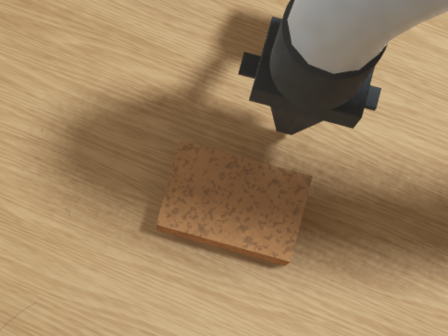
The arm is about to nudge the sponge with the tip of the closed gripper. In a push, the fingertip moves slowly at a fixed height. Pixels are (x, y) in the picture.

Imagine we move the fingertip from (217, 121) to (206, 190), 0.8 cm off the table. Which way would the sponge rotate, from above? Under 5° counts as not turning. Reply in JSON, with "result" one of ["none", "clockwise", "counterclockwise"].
{"result": "counterclockwise"}
